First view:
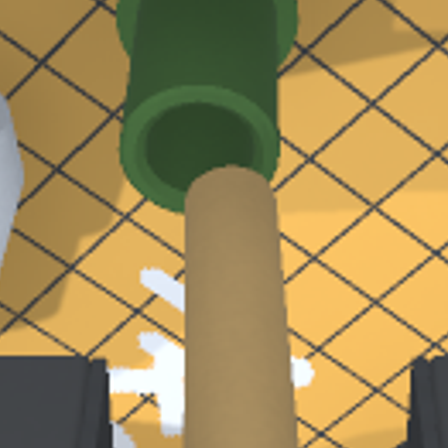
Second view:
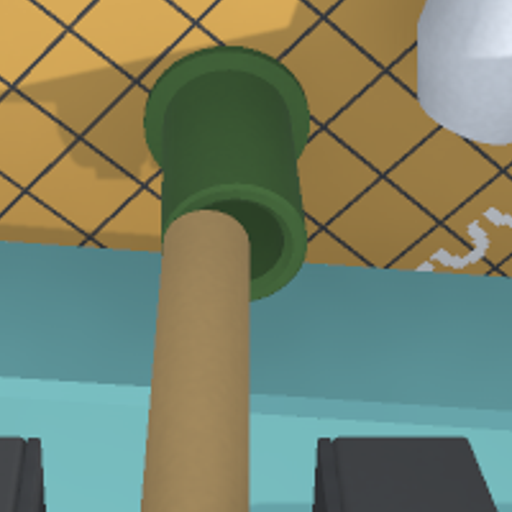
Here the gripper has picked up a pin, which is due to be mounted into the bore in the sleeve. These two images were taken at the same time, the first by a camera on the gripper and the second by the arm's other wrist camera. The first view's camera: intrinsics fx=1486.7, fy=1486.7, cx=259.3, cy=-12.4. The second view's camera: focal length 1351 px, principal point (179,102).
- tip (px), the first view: (230,205)
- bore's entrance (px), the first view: (199,155)
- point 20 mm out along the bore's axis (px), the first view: (189,324)
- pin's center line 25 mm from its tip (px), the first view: (240,426)
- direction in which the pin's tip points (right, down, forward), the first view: [-0.04, -0.45, 0.89]
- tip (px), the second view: (206,244)
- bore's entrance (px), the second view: (234,247)
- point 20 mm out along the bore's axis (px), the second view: (243,400)
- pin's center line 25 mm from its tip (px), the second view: (197,464)
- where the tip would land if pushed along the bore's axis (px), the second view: (205,223)
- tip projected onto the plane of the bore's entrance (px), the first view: (231,181)
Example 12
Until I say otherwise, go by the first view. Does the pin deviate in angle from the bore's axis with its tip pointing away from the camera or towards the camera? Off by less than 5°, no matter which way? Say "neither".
neither
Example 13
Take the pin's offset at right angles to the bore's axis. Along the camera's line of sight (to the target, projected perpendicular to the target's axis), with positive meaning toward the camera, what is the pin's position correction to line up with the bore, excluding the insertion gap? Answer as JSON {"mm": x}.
{"mm": 2.5}
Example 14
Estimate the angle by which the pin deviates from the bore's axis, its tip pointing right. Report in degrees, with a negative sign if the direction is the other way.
-2
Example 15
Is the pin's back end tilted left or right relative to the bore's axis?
right
